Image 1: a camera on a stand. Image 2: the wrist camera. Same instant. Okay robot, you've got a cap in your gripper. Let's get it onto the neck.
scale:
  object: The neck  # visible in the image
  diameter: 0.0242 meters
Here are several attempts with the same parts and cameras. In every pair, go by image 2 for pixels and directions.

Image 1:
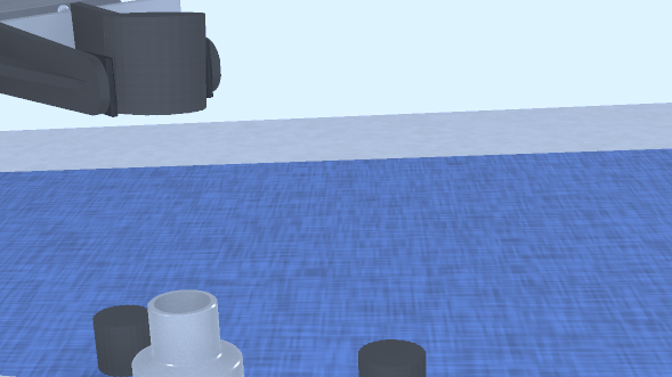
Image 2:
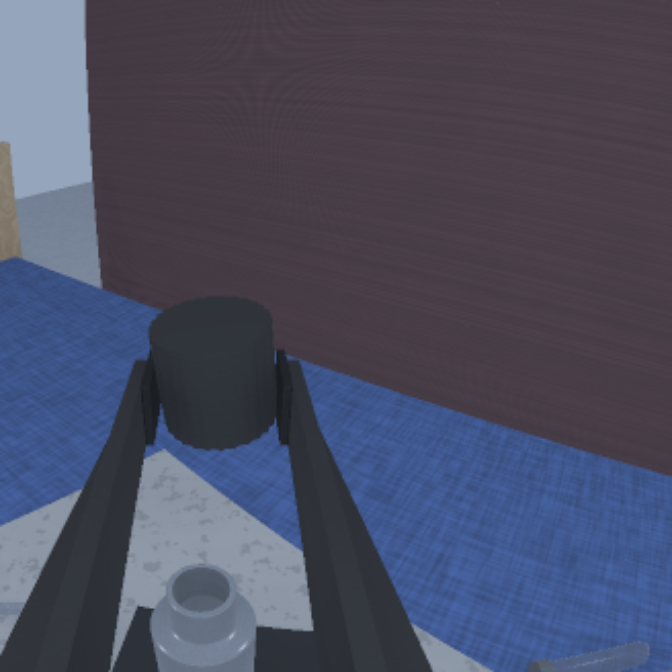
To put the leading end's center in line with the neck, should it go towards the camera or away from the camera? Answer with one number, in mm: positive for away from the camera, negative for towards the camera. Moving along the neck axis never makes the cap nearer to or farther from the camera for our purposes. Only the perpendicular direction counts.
-8.0
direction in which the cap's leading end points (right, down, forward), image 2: [0.10, 0.92, 0.39]
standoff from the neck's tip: 70.0 mm

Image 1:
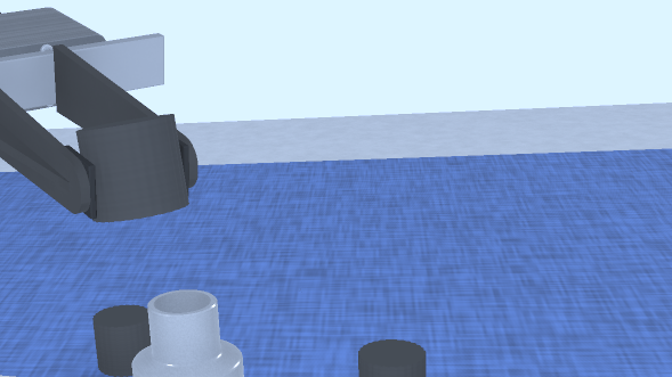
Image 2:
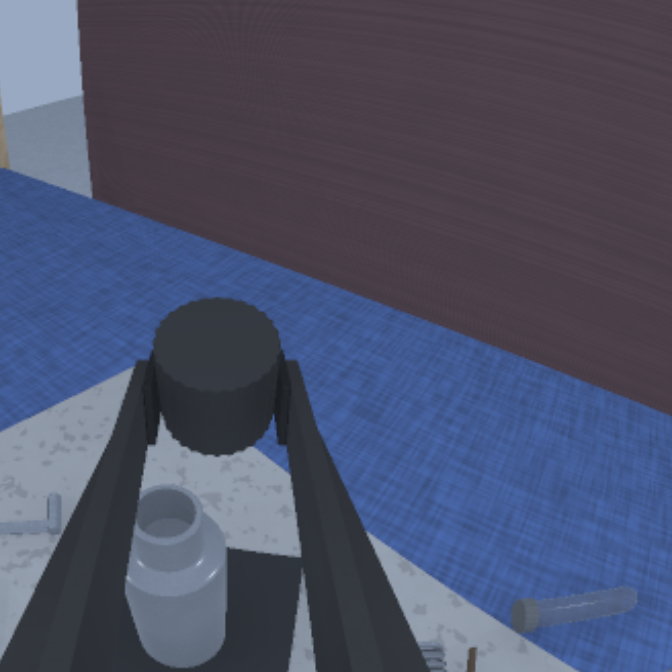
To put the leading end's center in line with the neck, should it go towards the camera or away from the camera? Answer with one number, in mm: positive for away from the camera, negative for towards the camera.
-7.6
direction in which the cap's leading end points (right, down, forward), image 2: [0.00, 0.76, 0.65]
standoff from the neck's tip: 38.3 mm

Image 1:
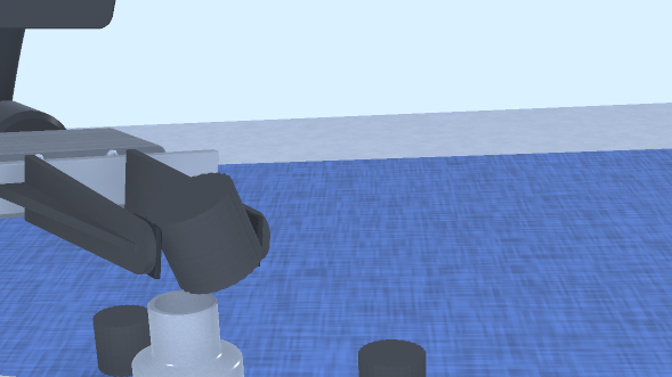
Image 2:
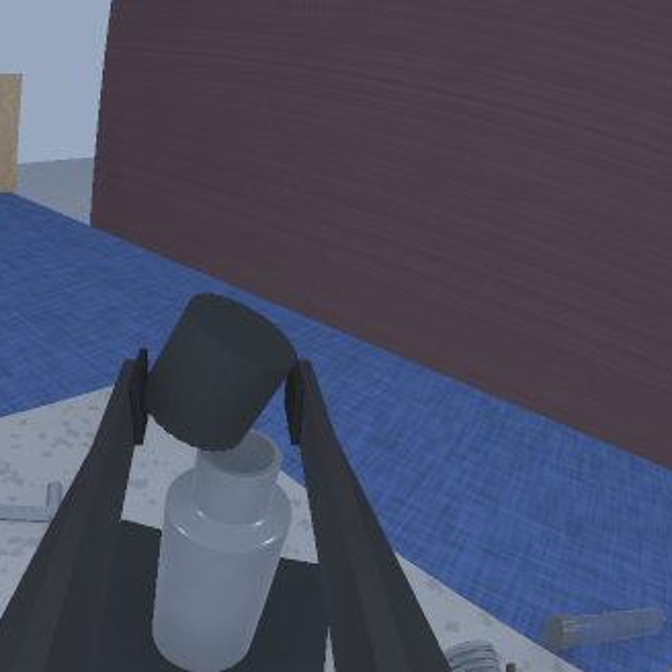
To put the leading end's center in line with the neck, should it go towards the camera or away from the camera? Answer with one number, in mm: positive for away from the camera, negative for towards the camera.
-1.4
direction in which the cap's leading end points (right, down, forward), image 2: [-0.47, 0.82, 0.33]
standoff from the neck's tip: 10.1 mm

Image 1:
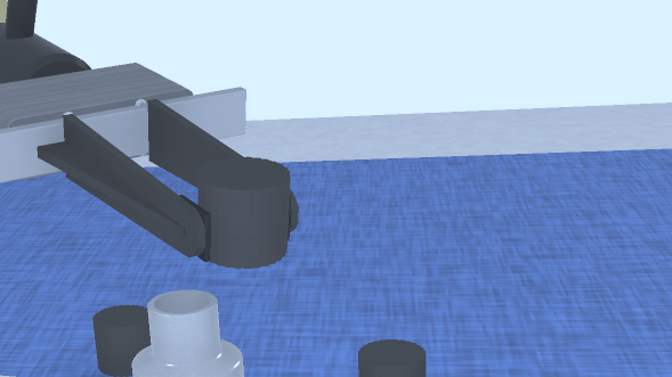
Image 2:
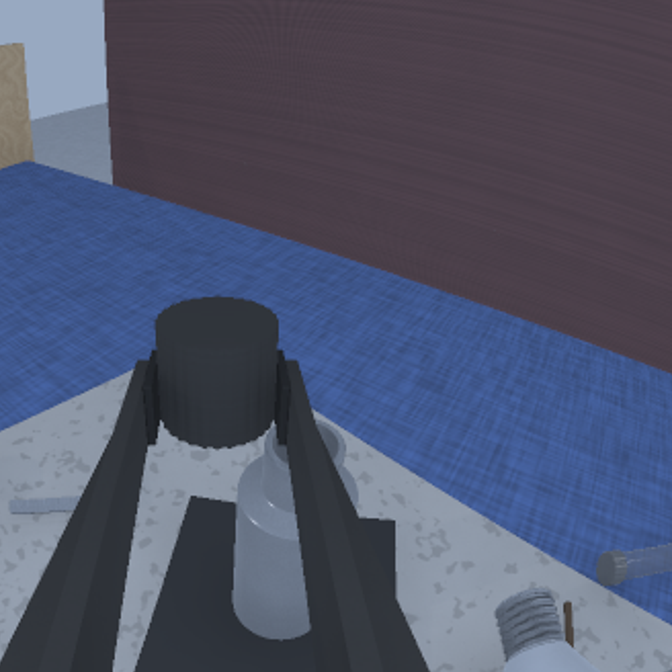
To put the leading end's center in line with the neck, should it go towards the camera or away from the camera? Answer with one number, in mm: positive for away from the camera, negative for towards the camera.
3.4
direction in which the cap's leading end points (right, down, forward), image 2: [0.00, 0.93, 0.35]
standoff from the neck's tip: 13.0 mm

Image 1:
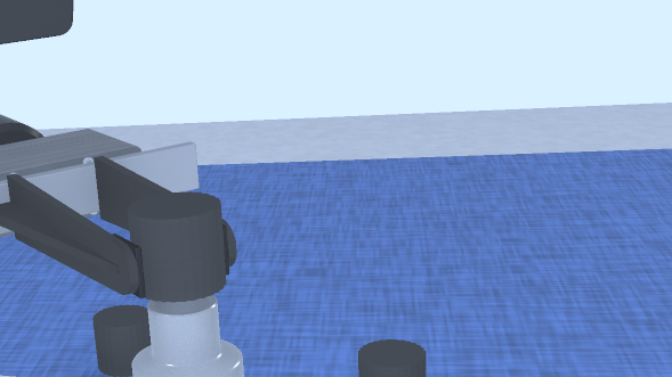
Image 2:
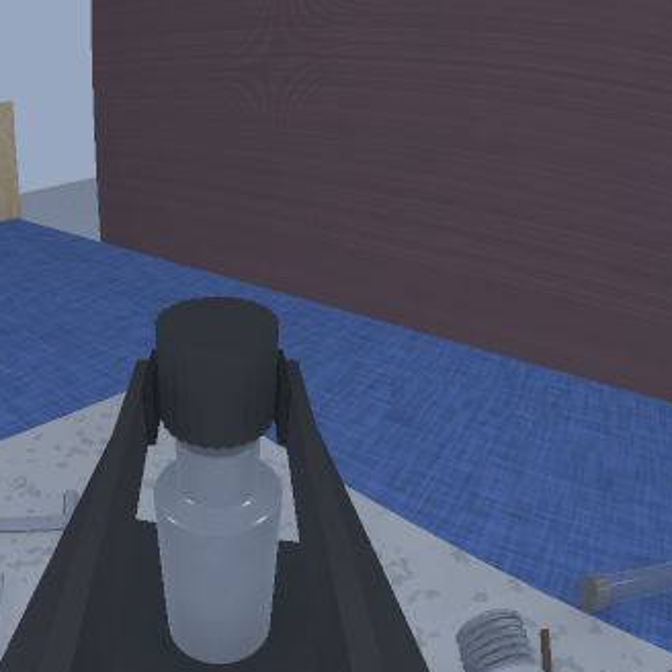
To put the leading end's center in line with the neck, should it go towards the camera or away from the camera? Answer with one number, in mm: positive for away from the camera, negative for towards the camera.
0.0
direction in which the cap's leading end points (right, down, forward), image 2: [0.00, 0.93, 0.35]
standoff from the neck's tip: 6.2 mm
